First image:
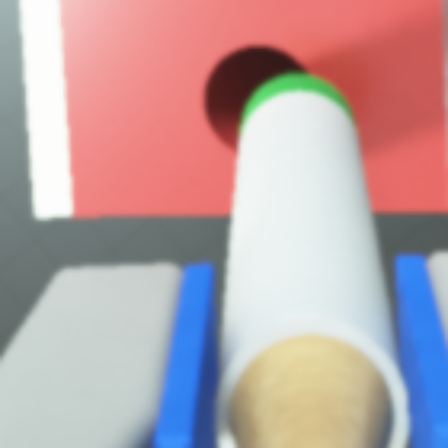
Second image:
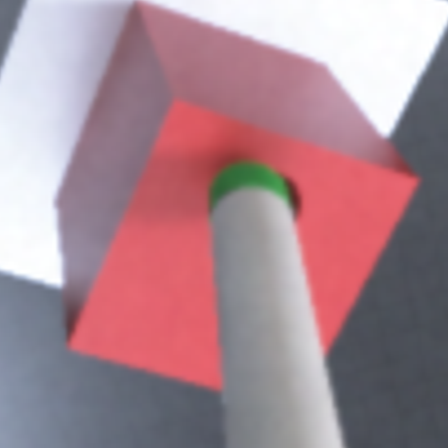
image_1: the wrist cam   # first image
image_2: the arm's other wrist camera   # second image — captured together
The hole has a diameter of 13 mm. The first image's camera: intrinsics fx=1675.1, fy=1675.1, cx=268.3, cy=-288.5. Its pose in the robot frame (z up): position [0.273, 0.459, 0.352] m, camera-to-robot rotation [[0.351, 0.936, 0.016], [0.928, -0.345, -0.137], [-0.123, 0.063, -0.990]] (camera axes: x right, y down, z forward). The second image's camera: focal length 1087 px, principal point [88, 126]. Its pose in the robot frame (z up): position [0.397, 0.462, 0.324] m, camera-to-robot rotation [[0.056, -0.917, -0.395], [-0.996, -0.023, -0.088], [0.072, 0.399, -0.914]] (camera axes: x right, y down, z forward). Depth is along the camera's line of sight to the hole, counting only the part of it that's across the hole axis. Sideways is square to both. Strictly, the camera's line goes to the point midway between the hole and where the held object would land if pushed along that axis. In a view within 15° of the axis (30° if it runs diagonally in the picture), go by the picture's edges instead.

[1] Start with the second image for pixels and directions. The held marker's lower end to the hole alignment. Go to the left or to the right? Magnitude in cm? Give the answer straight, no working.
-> right, 0.14 cm
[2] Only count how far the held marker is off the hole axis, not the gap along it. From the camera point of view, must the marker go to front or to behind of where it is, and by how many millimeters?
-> To behind, 4.9 mm
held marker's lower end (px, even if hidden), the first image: [298, 129]
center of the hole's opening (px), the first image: [260, 101]
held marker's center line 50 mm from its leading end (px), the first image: [305, 279]
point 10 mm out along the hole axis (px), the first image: [248, 129]
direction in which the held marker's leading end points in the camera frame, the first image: [0.01, 0.01, 1.00]
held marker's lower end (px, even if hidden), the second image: [246, 193]
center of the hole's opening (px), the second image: [262, 206]
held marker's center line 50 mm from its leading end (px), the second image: [276, 396]
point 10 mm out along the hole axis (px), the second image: [276, 236]
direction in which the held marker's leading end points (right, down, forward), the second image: [0.06, -0.42, 0.91]
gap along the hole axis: 0.27 cm
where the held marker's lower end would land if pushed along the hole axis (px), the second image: [243, 186]
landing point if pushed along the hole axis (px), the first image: [301, 121]
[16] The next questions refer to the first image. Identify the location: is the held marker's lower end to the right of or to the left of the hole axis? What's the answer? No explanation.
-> right
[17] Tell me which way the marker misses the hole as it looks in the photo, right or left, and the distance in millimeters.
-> Right, 5.1 millimeters
